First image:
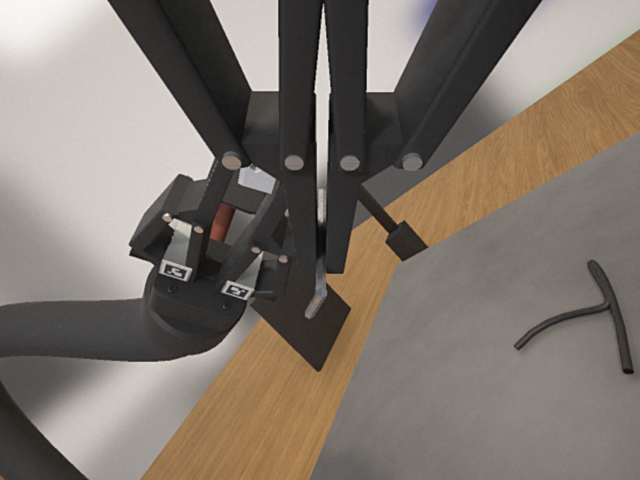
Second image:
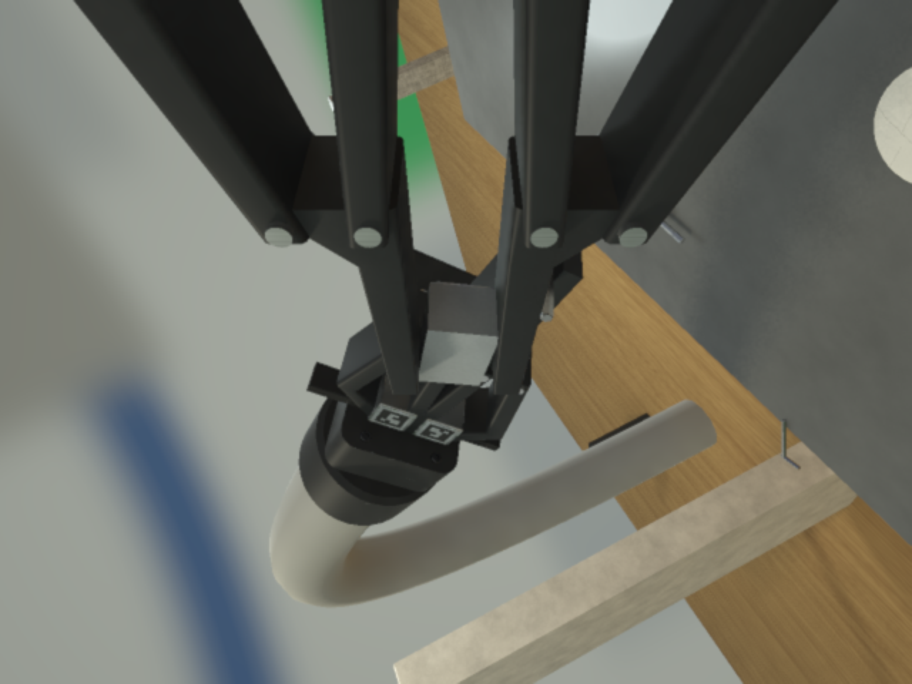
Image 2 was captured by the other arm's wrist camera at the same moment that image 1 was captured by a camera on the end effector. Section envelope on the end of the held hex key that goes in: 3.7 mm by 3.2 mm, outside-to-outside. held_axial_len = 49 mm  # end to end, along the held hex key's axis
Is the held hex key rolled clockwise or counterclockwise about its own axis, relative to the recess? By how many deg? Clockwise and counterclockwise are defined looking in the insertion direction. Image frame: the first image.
Can't tell exactly from this view: somewhere between 27° clockwise and 11° counterclockwise. I'd look again from closer, or from another side.

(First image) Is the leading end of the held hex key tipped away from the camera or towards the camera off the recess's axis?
Away

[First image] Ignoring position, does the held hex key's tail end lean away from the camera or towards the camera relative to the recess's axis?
Towards

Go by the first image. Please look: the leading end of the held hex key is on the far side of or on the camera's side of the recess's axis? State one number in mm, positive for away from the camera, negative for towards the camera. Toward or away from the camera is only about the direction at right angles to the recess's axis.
2.5

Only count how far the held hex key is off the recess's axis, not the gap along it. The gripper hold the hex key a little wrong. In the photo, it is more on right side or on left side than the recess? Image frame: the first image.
Right side

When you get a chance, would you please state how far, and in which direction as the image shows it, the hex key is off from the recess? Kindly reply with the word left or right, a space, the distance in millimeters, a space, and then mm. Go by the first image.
right 28.2 mm
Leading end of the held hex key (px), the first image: (321, 191)
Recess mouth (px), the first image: (255, 168)
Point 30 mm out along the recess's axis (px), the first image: (236, 230)
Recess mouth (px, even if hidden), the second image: (445, 312)
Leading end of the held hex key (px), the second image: (546, 318)
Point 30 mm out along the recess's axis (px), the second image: (448, 229)
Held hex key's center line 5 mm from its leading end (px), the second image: (546, 304)
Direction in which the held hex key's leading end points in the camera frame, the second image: [-0.11, 0.79, -0.60]
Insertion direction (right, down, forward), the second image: [-0.01, 0.86, -0.51]
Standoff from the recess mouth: 0.9 mm
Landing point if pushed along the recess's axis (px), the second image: (547, 321)
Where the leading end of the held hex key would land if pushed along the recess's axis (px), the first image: (322, 189)
